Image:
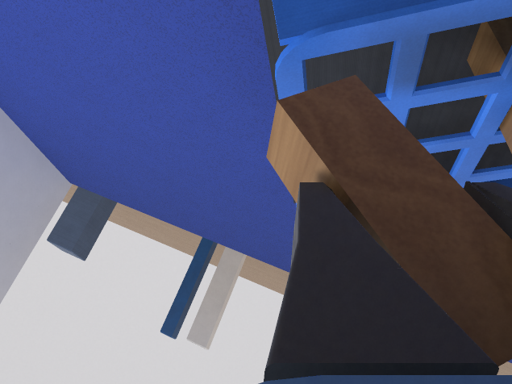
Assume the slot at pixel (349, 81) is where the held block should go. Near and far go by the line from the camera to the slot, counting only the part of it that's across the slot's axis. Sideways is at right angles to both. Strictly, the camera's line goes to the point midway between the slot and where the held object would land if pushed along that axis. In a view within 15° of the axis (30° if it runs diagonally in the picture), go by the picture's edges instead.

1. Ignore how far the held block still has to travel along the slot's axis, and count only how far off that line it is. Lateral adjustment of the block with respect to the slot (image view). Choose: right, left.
Right

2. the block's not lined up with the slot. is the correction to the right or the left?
to the right

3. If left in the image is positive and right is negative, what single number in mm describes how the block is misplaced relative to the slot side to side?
+17 mm

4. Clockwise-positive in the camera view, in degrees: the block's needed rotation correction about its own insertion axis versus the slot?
-15°

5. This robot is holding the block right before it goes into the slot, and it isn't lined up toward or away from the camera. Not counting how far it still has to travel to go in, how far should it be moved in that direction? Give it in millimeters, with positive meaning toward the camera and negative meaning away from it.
-13 mm

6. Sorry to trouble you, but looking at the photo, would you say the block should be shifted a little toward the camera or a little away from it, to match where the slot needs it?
away

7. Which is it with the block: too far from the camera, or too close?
Too close to the camera, 13 mm.

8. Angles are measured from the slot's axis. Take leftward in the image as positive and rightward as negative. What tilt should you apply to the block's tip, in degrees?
-22°

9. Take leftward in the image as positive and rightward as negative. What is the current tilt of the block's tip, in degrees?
22°

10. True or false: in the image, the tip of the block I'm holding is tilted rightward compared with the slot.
False
